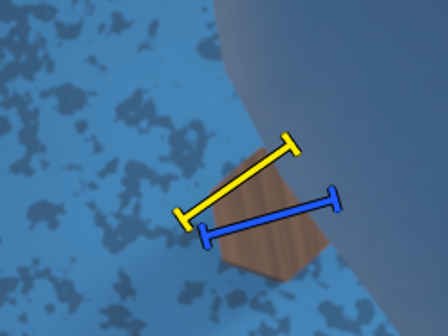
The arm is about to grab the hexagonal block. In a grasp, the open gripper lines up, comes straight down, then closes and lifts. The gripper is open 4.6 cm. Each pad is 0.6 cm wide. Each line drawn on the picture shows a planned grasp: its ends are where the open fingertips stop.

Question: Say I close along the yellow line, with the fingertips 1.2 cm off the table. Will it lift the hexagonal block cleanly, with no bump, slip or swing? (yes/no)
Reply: no
